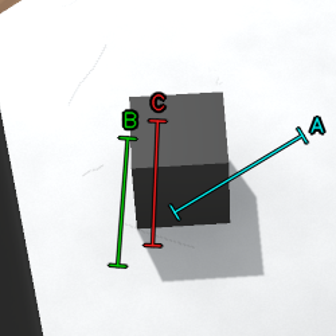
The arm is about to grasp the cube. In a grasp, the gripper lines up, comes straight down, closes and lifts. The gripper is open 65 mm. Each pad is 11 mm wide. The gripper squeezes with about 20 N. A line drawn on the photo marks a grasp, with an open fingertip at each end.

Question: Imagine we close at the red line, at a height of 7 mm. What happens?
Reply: It's held firmly, and lifts cleanly.
